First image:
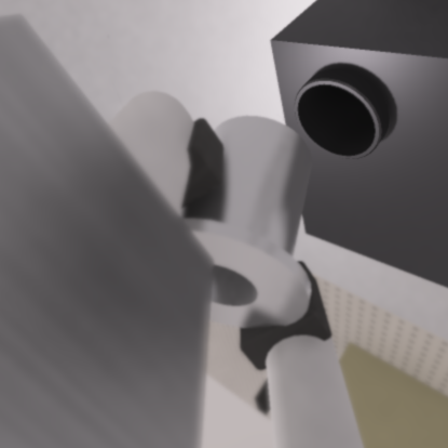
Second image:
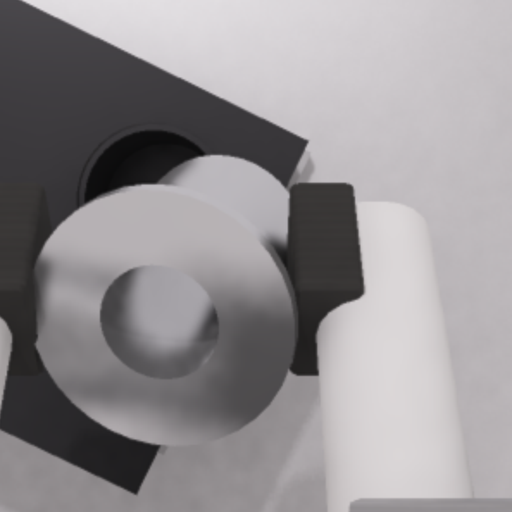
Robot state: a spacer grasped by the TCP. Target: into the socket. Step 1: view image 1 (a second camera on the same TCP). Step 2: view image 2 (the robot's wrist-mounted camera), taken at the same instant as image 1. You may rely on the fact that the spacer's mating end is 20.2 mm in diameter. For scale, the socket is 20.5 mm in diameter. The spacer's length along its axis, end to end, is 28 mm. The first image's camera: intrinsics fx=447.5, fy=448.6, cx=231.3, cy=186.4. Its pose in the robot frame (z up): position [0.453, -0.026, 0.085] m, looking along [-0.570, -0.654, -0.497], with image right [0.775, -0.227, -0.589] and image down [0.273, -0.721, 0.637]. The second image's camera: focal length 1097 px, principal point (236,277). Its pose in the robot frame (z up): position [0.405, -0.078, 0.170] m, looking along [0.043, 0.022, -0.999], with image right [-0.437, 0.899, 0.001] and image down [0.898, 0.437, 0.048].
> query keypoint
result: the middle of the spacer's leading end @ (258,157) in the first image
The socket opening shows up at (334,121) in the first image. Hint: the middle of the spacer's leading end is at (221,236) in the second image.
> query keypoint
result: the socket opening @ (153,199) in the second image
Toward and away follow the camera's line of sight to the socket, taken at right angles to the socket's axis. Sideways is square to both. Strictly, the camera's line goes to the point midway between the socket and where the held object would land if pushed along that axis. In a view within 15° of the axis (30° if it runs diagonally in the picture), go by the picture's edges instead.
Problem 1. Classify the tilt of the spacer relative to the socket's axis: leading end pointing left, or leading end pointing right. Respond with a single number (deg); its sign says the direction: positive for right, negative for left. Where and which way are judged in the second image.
12
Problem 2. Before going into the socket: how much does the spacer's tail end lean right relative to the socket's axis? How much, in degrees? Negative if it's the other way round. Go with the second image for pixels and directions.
-12
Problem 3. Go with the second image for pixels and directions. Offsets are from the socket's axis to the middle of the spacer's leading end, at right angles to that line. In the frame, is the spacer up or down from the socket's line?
It's down from the line in the frame.
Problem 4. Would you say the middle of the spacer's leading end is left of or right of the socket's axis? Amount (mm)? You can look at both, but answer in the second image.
right, 10.4 mm
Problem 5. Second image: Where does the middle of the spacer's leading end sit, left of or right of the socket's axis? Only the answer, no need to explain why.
right
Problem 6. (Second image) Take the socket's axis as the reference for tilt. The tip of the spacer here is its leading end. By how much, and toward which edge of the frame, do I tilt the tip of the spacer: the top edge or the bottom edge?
17° toward the bottom edge
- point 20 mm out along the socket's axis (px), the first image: (290,174)
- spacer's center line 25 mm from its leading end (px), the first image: (223,268)
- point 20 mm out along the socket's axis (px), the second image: (142,196)
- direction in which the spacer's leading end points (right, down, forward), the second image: [0.21, -0.34, 0.92]
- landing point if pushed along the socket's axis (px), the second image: (224,234)
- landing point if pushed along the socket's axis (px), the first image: (330,79)
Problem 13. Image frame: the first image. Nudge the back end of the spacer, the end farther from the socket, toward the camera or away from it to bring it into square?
Away from it
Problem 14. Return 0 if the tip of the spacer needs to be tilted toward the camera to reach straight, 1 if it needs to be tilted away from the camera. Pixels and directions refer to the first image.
0
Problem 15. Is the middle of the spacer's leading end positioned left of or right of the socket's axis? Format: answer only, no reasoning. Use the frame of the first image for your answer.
left
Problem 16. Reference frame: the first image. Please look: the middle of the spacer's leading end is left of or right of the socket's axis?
left
